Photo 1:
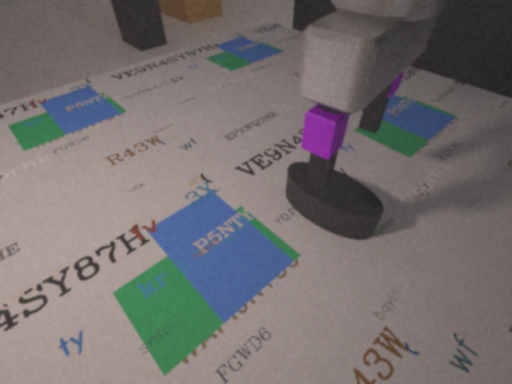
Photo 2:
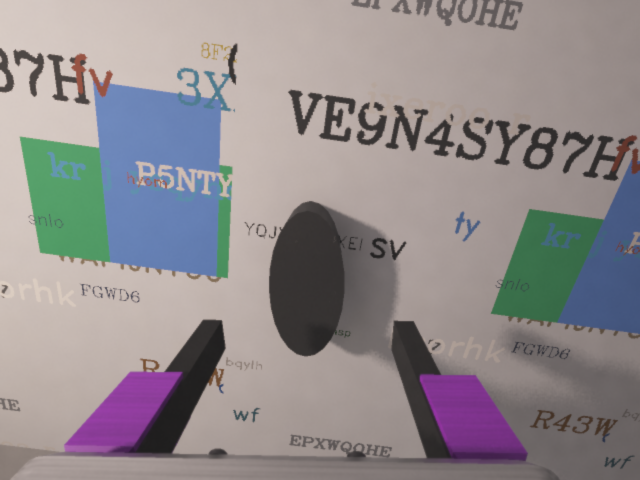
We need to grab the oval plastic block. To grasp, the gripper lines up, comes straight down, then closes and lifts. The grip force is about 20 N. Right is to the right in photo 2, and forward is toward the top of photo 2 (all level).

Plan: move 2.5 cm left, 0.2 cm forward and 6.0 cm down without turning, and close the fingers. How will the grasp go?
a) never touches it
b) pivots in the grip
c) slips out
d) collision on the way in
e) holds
d

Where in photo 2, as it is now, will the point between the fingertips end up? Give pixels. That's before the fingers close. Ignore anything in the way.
[277, 278]

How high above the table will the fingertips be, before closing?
1.7 cm

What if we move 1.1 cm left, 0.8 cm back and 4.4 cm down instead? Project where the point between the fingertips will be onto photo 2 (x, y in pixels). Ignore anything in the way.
[296, 303]

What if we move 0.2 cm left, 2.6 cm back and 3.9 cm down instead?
[309, 331]

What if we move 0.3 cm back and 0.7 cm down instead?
[308, 330]

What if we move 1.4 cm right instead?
[335, 334]

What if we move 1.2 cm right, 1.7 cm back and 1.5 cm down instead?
[330, 344]

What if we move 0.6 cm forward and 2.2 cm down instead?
[310, 301]

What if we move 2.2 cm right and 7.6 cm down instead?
[342, 272]

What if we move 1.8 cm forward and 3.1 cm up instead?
[301, 344]
